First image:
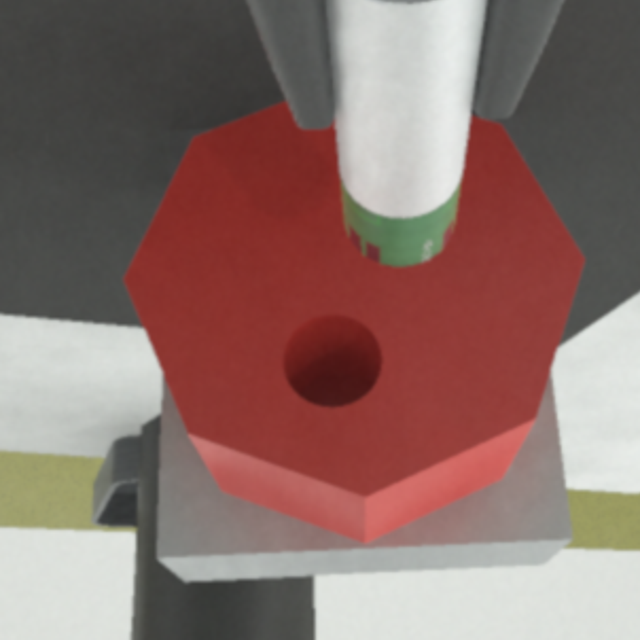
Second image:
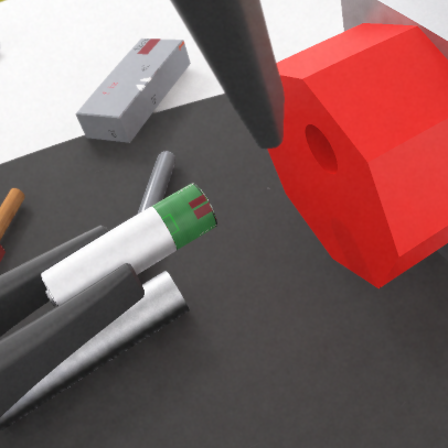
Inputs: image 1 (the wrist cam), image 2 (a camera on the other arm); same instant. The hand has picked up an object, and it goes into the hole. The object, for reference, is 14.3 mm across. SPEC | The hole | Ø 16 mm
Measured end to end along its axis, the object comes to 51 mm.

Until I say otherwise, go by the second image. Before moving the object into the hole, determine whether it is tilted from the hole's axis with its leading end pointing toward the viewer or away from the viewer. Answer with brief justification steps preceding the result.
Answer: If it were straight, the object would be seen about 80° from end-on
It's seen about 78° from end-on
Its back end leans 80 - 78 = 2° toward the viewer, so its leading end points away from the viewer
Answer: away
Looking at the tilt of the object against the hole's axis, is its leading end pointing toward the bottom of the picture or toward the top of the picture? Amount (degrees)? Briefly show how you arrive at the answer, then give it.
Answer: Leading end at (205, 204)
50 mm back along its center line: (53, 296)
If it were straight, that would be at (54, 296)
The difference has a component of 0.3 px toward the top of the picture
At about 3.64 px/mm, that's 0.3 / 3.64 = 0.1 mm
Its back end leans asin(0.1 / 50) = 0° that way
Answer: 0°
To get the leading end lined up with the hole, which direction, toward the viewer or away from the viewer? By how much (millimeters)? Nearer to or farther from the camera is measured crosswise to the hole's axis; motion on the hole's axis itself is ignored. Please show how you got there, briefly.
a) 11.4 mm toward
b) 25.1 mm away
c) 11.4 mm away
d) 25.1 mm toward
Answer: The second image: leading end at (205, 204), hole at (321, 149)
The first image: leading end at (399, 218), hole at (332, 360)
Let g be the gap along the axis, d the offset away from the second image's camera, and s the offset downward in the second image
s ≈ -2.6 mm
In the second image it looks 36.3 mm out along the axis: 0.93 g + 0.36 d = 36.3
In the first image it looks 10.1 mm across the axis (right is positive): 0.73 d - 0.68 s = 10.1
Solving: g = 34.6 mm, d = 11.4 mm
Answer: a
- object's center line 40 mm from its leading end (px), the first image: (405, 13)
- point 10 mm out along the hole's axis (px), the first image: (330, 336)
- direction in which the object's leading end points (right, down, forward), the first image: [0.03, 0.34, 0.94]
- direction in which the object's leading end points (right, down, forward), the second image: [0.78, -0.52, 0.36]
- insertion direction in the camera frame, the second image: [0.79, -0.52, 0.32]
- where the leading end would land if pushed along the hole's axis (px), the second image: (304, 148)
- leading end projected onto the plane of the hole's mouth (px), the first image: (391, 321)
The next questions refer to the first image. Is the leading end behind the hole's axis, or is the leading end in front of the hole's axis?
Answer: behind
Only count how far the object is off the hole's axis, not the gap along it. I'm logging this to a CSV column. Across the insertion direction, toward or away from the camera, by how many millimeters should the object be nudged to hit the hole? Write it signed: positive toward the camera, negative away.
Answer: 6.7
